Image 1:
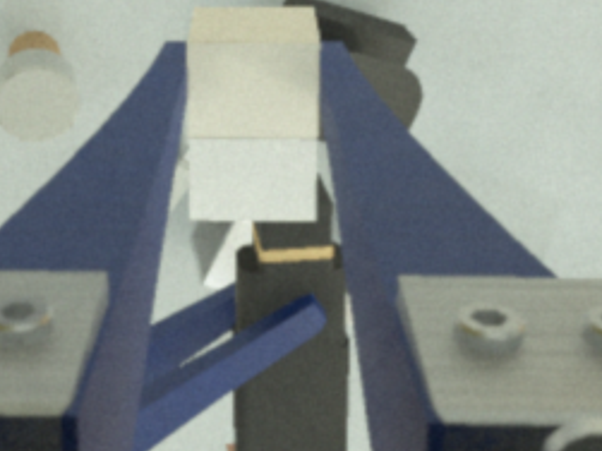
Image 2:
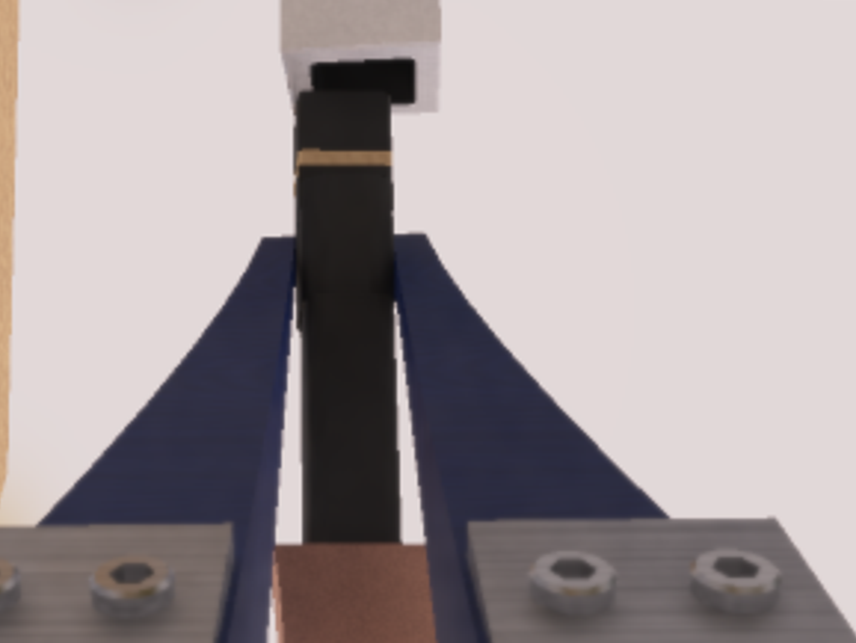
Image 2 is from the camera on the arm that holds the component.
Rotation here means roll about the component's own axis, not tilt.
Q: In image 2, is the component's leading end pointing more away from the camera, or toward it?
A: away
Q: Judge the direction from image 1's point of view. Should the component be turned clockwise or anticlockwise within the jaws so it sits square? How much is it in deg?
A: 5 deg clockwise
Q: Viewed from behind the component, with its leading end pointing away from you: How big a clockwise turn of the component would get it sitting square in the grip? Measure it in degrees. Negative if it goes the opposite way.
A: -5
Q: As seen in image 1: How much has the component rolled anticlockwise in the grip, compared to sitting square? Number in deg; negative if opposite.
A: 5
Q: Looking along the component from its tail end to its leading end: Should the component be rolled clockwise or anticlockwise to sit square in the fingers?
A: anticlockwise
